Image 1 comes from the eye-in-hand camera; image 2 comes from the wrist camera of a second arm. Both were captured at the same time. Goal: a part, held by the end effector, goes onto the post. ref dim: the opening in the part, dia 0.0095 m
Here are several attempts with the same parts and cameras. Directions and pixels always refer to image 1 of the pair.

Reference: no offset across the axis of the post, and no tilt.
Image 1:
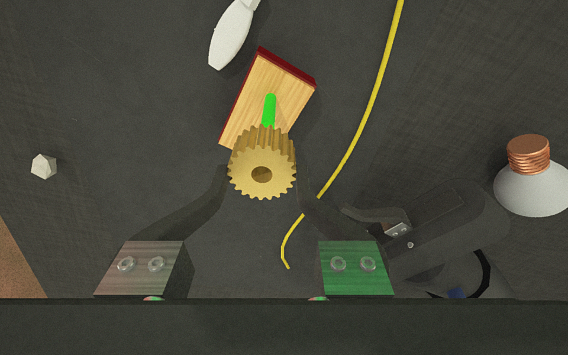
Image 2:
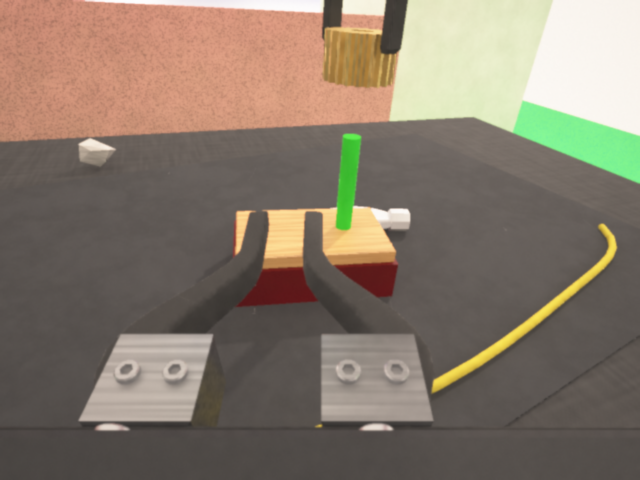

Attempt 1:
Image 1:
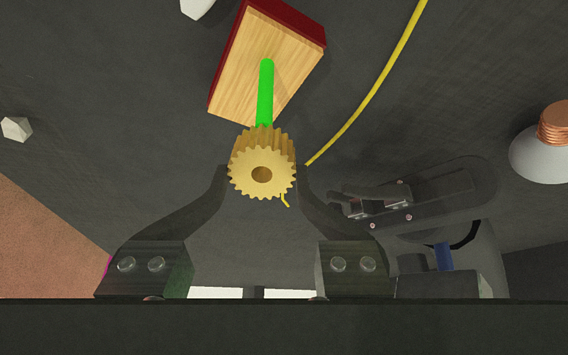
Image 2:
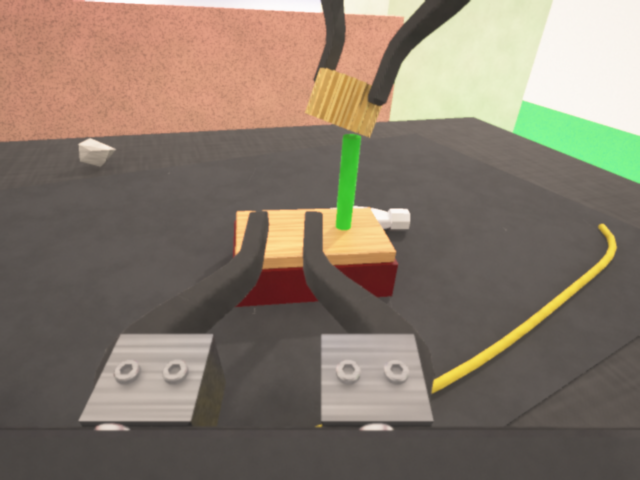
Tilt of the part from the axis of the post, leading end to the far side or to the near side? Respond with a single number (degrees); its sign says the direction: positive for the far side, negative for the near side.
22
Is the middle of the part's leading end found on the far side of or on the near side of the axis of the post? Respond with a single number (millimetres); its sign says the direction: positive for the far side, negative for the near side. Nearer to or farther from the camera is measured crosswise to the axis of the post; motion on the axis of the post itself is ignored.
10
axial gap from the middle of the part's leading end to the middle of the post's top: 7 mm

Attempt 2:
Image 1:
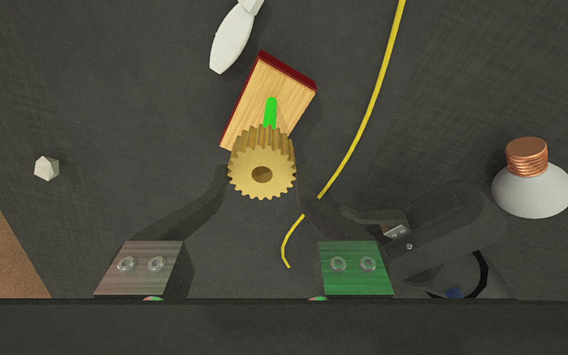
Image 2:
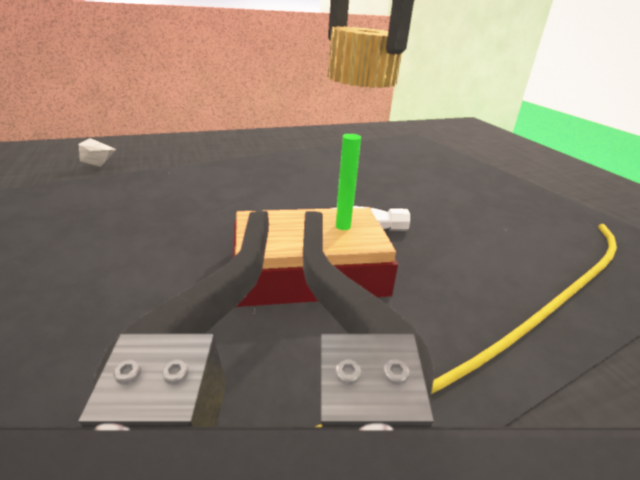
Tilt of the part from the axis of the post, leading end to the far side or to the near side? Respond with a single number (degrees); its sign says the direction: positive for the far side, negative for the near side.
1
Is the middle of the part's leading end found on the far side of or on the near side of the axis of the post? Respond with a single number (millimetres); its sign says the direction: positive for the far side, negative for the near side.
-4
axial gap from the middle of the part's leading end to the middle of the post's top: 25 mm
